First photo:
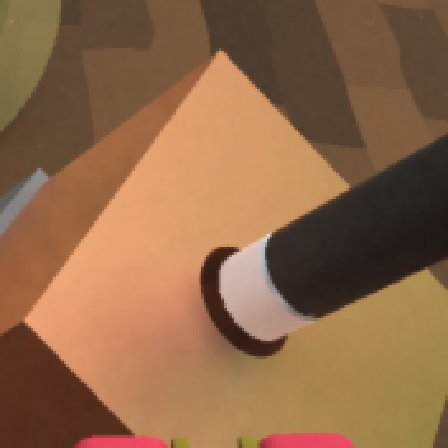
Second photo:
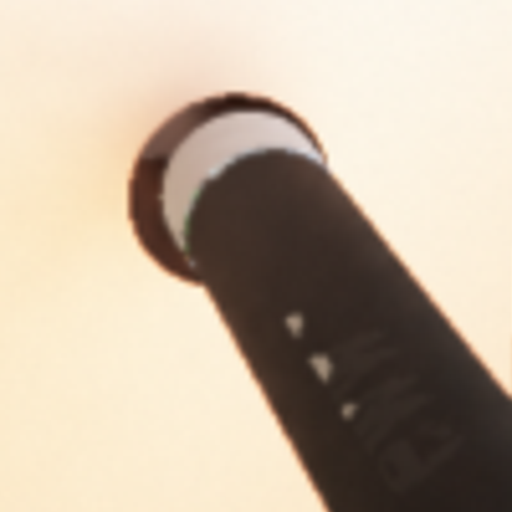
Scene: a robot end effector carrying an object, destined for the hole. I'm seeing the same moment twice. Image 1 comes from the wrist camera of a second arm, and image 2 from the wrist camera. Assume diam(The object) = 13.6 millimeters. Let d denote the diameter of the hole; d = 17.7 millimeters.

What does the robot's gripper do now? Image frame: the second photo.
It's lined up and straight, so guide it straight in.
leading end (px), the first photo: (249,299)
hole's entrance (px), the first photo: (245,300)
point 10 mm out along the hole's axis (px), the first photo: (293,275)
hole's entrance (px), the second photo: (230,192)
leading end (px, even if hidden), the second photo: (240,186)
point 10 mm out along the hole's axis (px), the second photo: (257,235)
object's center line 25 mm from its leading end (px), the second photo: (318,303)
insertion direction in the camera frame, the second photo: [-0.23, -0.33, 0.92]
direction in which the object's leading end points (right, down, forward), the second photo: [-0.23, -0.33, 0.92]
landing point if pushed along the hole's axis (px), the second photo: (234,178)
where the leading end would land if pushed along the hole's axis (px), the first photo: (240,303)

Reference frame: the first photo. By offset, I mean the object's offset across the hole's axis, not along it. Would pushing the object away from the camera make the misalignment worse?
No

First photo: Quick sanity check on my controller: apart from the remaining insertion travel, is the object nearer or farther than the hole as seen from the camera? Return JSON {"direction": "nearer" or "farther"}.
{"direction": "nearer"}
